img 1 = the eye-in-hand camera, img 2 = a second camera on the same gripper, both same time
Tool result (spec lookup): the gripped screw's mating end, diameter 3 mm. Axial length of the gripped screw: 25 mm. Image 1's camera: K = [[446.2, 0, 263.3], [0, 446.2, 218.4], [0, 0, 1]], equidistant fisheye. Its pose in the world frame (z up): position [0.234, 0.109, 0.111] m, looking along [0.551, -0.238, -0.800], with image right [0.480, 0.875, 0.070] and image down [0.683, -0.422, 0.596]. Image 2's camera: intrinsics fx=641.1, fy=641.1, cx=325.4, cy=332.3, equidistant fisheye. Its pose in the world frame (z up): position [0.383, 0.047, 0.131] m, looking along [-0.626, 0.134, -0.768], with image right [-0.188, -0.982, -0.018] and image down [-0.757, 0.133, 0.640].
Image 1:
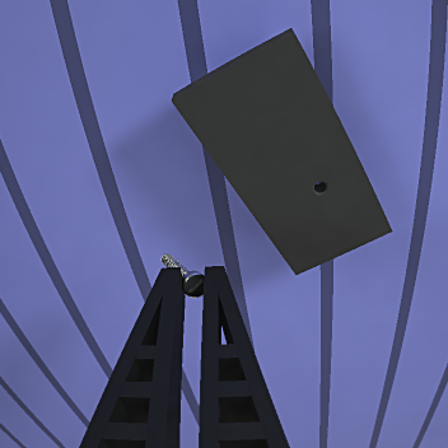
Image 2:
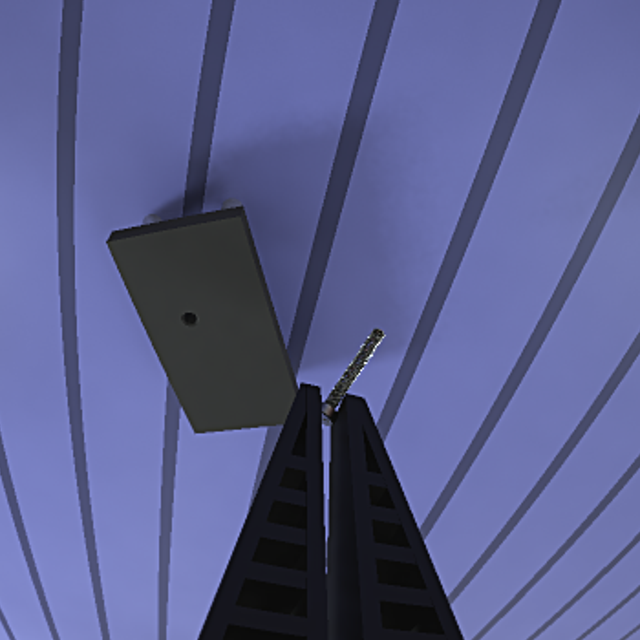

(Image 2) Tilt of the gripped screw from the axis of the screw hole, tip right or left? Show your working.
Tip at (379, 332)
20 mm back along its center line: (332, 401)
If it were straight, that would be at (383, 396)
The difference has a component of 45.9 px left
At about 4.9 px/mm, that's 45.9 / 4.9 = 9.4 mm
Its tail end leans asin(9.4 / 20) = 28° that way, so its tip points right
=> right

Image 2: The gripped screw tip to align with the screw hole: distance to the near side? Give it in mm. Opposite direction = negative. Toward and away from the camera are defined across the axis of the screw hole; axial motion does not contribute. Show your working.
Image 2: tip at (379, 332), screw hole at (190, 319)
Image 1: tip at (166, 258), screw hole at (320, 188)
Let g be the gap along the axis, d the offset away from image 2's camera, and s the offset to the right in image 2
s ≈ 43.3 mm
In image 2 it looks -8.9 mm out along the axis: 0.65 g + 0.74 d - 0.17 s = -8.9
In image 1 it looks 5.1 mm out along the axis: 0.57 g - 0.81 d - 0.13 s = 5.1
Solving: g = 7.1 mm, d = -8.3 mm
=> -8.3

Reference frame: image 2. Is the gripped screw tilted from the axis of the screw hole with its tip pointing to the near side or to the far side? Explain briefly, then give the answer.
If it were straight, the gripped screw would be seen about 40° from end-on
It's seen about 60° from end-on
Its tail end leans 60 - 40 = 20° to the far side, so its tip points to the near side
=> near side

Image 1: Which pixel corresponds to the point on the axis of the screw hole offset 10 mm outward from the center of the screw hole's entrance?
(328, 210)

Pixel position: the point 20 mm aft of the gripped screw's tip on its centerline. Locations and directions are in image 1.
(189, 280)

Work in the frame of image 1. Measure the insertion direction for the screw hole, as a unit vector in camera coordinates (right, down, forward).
[-0.07, -0.60, 0.80]

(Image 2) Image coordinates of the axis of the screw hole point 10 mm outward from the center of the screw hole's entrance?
(182, 347)

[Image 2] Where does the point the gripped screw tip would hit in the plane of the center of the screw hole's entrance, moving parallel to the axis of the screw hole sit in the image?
(378, 313)

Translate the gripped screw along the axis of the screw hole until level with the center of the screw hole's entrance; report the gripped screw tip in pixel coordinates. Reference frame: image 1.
(168, 242)

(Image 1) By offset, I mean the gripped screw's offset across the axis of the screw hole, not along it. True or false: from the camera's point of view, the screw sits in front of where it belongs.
False

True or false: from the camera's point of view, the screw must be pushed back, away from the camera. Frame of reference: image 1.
False

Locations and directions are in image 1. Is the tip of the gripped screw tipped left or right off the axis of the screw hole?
left

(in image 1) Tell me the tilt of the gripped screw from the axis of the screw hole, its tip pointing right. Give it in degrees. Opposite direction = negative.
-24
